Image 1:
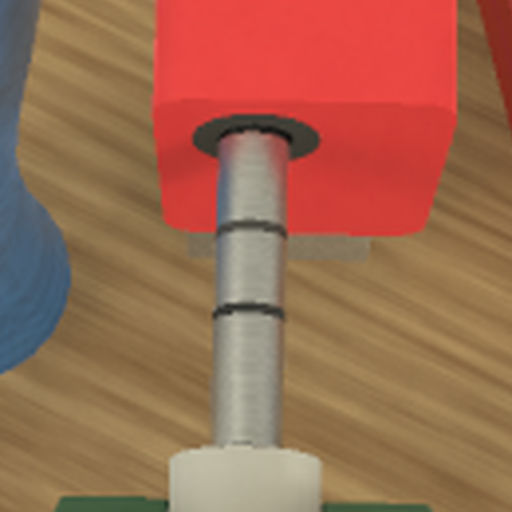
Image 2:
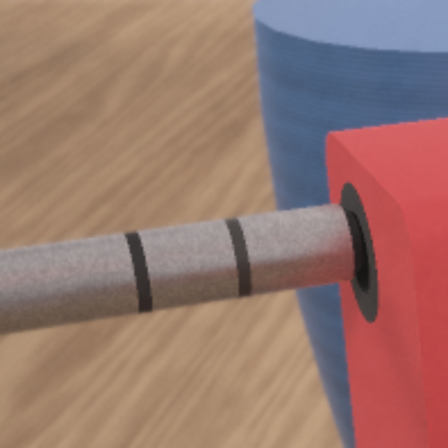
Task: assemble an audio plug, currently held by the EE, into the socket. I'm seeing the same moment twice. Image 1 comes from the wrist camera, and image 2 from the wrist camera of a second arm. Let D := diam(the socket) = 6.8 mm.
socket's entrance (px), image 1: (256, 139)
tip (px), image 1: (253, 136)
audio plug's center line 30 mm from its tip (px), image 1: (245, 462)
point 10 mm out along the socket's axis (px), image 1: (253, 244)
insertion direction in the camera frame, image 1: [0.03, -0.98, 0.20]
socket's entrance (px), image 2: (359, 252)
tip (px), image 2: (355, 240)
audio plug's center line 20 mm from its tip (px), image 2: (96, 278)
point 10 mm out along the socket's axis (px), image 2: (233, 271)
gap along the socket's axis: 0.2 mm
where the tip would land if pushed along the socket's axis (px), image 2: (357, 240)
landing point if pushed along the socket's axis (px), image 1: (253, 135)

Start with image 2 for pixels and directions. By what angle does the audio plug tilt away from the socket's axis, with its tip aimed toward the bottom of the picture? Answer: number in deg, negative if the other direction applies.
0

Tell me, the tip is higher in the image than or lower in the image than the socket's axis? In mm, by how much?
higher, 1.0 mm
